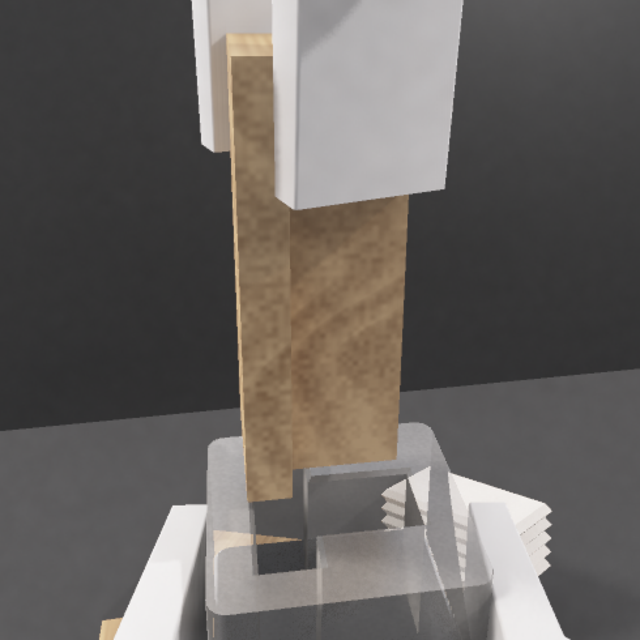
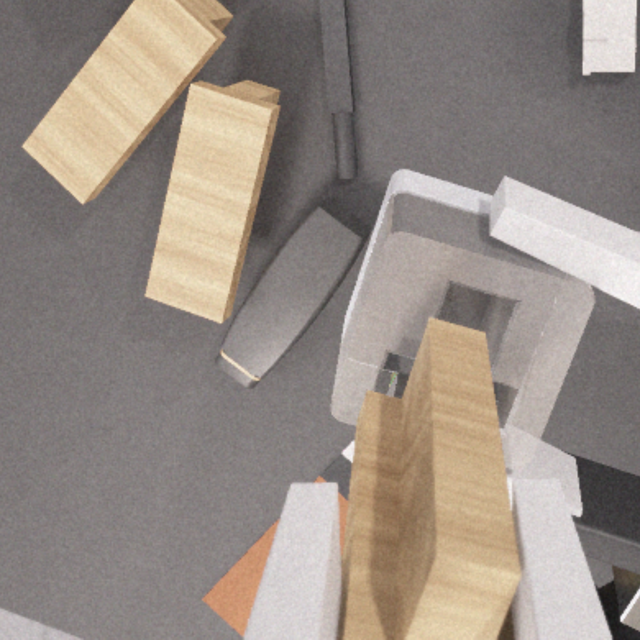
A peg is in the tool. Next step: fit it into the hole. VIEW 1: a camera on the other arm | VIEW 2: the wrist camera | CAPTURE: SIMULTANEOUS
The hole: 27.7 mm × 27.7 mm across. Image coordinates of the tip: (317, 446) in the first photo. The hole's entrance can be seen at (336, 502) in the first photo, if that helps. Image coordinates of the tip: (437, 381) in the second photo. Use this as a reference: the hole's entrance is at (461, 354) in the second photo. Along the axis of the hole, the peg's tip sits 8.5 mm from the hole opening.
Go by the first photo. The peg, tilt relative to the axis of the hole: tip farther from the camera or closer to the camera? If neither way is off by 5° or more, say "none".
none
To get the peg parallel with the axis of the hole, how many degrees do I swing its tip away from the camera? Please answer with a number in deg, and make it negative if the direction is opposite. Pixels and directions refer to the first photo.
0
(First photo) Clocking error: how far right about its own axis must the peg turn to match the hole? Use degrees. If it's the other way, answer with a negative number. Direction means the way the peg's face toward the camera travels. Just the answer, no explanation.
-1
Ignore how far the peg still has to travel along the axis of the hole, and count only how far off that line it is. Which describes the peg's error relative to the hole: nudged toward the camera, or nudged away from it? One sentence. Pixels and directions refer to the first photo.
It's nudged away from the camera.
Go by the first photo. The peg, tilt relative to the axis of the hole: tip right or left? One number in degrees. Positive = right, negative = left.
0
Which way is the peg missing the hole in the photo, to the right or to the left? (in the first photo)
It's missing it to the left.
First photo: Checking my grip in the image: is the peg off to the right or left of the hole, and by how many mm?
Left, 3 mm
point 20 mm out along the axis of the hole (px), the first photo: (337, 400)
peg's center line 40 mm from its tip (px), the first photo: (318, 225)
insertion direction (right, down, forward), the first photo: [-0.02, 0.93, 0.36]
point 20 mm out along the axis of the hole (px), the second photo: (465, 407)
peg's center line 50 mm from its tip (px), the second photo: (445, 555)
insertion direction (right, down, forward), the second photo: [-0.02, -0.27, 0.96]
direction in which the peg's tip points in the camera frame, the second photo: [-0.03, -0.27, 0.96]
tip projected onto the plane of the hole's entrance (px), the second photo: (436, 360)
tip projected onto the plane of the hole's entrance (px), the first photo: (317, 488)
